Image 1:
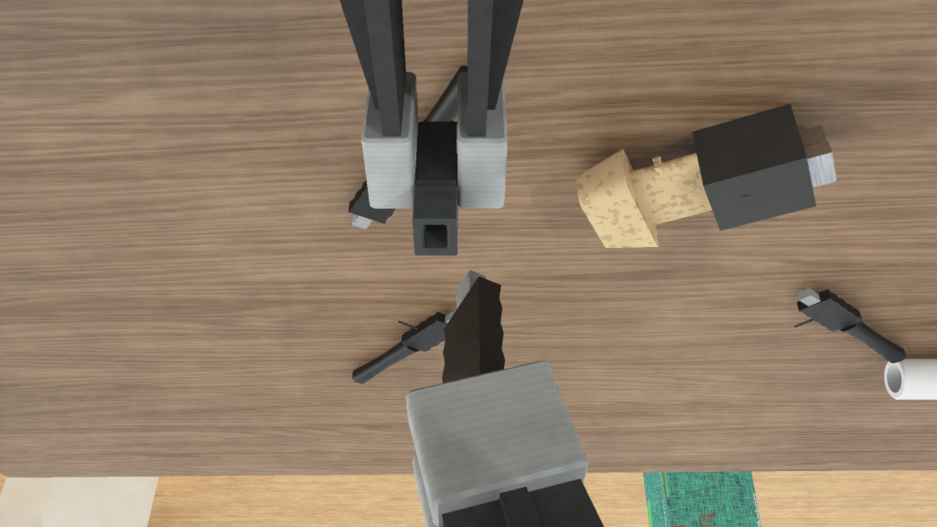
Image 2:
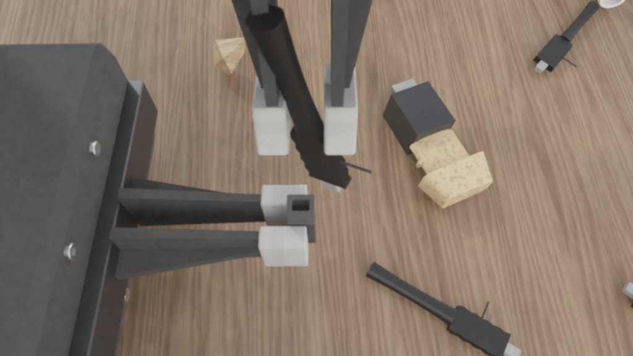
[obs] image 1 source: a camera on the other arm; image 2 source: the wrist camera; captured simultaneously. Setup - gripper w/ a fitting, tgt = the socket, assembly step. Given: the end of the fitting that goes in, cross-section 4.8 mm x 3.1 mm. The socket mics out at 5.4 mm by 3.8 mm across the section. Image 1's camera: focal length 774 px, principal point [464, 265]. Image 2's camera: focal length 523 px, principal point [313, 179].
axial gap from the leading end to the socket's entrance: 1 mm
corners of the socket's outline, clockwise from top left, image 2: [291, 199], [309, 199], [309, 210], [291, 210]
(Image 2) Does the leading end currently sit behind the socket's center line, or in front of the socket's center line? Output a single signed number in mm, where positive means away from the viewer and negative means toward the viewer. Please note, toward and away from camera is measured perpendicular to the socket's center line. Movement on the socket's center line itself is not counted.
5
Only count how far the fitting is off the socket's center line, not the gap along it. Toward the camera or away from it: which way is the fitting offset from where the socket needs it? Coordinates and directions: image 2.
Away
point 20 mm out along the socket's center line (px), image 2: [297, 173]
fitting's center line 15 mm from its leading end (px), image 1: [472, 344]
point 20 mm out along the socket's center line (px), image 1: [431, 341]
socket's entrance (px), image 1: [435, 237]
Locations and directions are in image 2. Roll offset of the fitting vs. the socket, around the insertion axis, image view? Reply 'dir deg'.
cw 27
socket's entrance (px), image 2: [300, 204]
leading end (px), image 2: [333, 186]
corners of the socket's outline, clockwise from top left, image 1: [422, 225], [447, 225], [447, 249], [424, 249]
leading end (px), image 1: [471, 282]
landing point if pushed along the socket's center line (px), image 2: [333, 187]
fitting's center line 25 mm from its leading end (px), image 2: [317, 145]
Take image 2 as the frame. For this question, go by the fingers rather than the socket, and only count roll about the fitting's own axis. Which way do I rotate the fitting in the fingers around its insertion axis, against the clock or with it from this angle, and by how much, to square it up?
Against the clock, 27°
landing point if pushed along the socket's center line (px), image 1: [471, 279]
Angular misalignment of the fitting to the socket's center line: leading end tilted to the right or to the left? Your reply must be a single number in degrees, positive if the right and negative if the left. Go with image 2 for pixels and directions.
11
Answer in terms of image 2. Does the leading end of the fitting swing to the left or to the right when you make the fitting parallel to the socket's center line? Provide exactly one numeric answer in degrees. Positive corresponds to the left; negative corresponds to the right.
11
